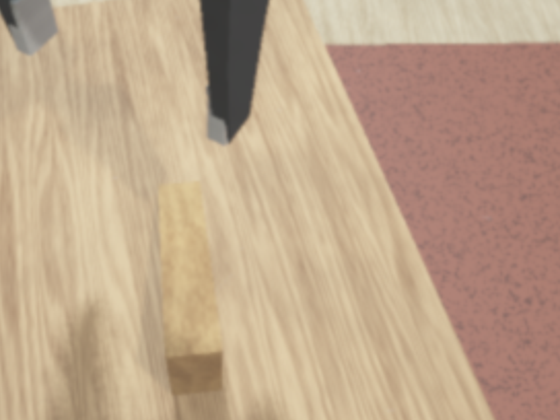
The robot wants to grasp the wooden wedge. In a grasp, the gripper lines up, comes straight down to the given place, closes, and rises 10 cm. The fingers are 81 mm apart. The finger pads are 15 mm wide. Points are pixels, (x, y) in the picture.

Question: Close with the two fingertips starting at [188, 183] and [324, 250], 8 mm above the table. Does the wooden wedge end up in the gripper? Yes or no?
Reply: No
